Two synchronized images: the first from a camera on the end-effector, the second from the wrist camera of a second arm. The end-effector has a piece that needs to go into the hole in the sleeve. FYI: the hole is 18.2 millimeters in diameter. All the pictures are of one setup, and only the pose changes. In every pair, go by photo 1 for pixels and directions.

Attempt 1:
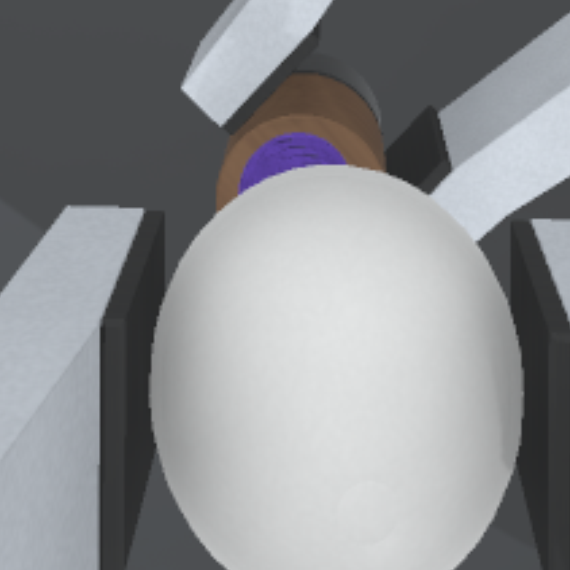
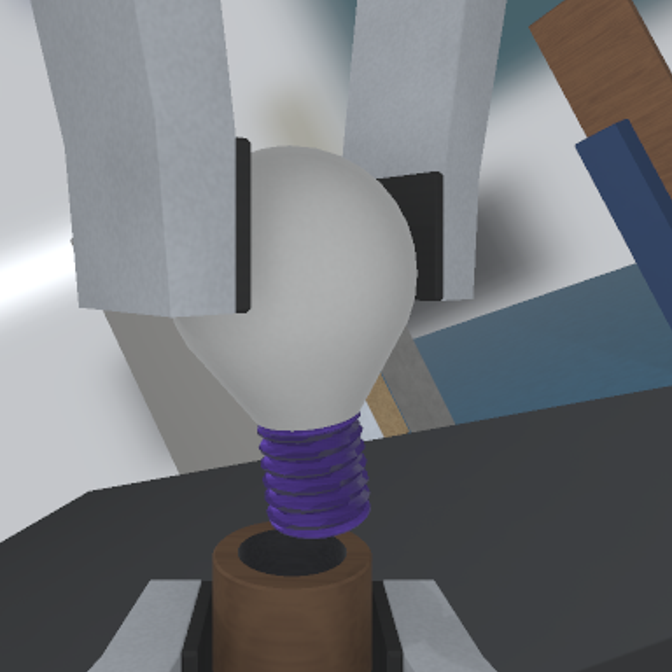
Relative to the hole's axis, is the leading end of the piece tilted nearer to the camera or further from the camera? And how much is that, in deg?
0 degrees
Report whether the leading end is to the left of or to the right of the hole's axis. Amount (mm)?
left, 1.2 mm
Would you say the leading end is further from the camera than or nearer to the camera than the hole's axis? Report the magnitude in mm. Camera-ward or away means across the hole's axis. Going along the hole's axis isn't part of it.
nearer, 5.7 mm
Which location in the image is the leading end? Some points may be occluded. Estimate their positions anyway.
(295, 187)

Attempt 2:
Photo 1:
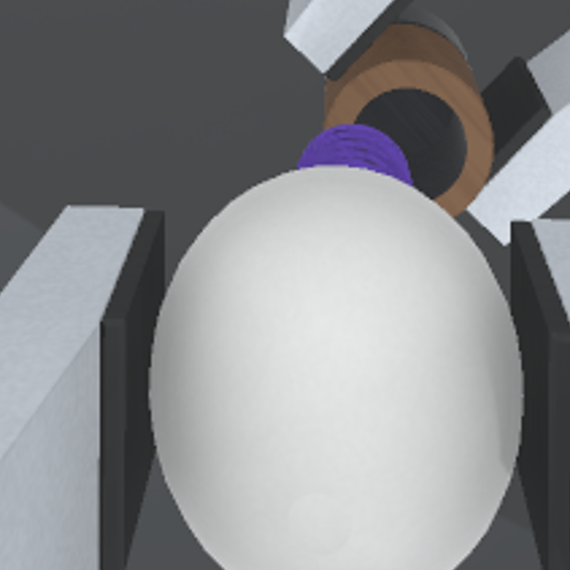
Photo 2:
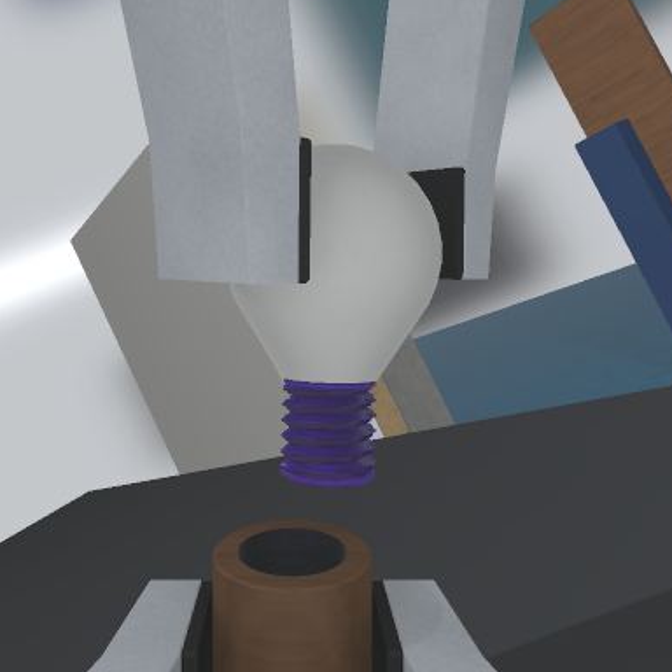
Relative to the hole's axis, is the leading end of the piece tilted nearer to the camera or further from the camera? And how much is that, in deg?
nearer, 2 degrees
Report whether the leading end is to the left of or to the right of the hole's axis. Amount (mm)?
left, 8.4 mm
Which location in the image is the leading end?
(354, 177)

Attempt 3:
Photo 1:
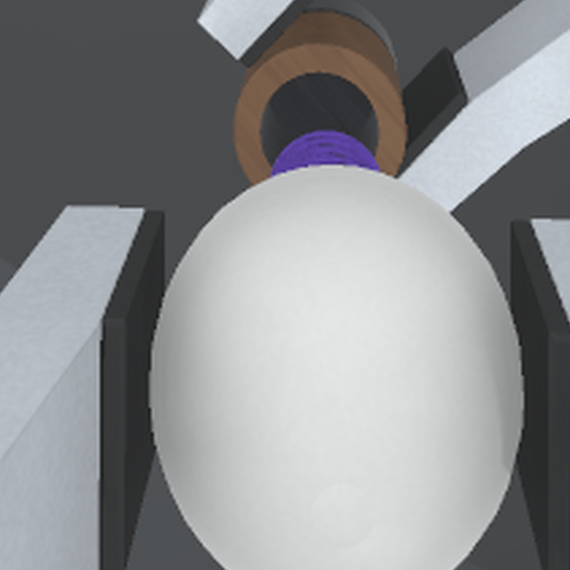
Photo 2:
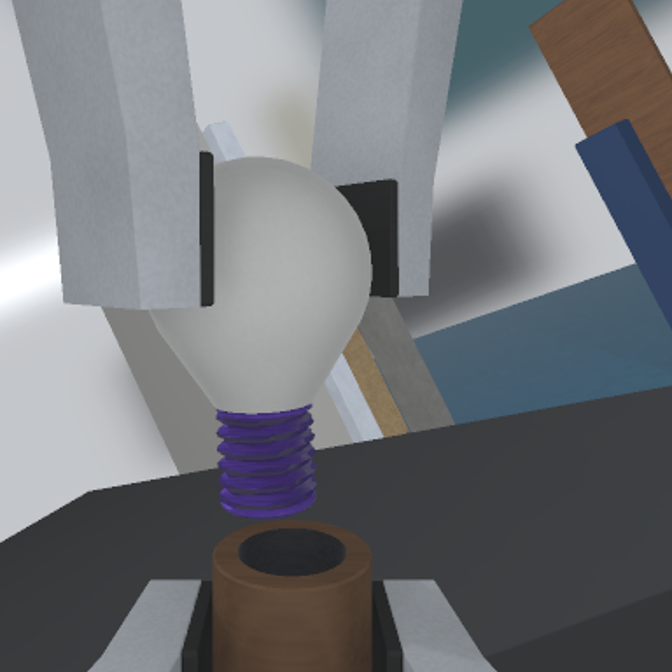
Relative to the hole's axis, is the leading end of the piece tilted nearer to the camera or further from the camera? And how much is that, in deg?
nearer, 1 degree
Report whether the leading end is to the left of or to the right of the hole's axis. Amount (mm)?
right, 1.3 mm
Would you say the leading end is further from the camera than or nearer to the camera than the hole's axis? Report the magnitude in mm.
further, 4.7 mm
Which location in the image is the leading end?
(325, 185)

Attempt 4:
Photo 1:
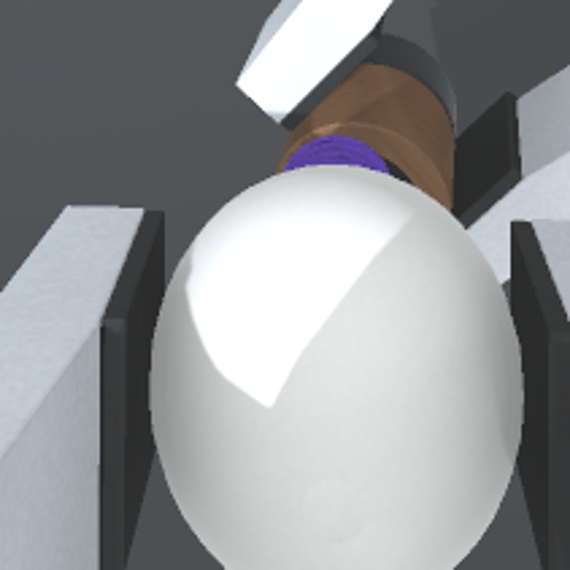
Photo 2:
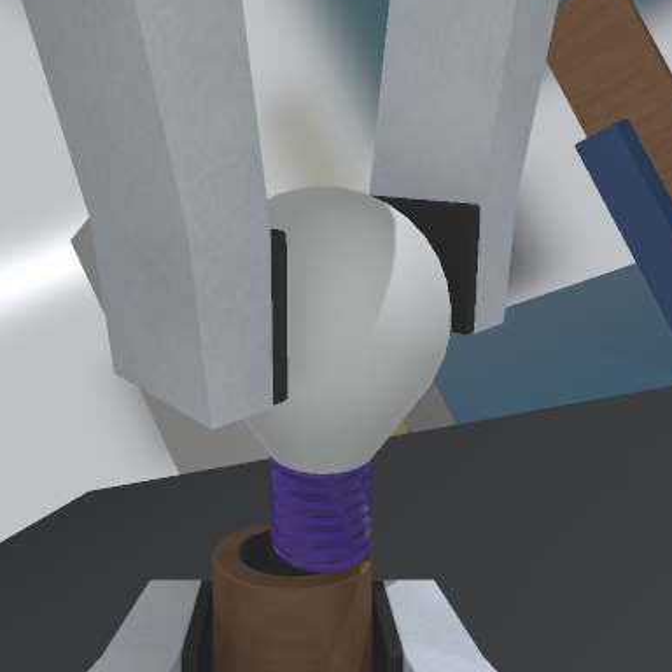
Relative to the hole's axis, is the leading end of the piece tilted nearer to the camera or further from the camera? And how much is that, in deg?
further, 10 degrees
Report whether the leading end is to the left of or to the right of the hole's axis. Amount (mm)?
left, 3.8 mm
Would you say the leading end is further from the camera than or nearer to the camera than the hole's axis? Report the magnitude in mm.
nearer, 2.9 mm
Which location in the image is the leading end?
(336, 190)
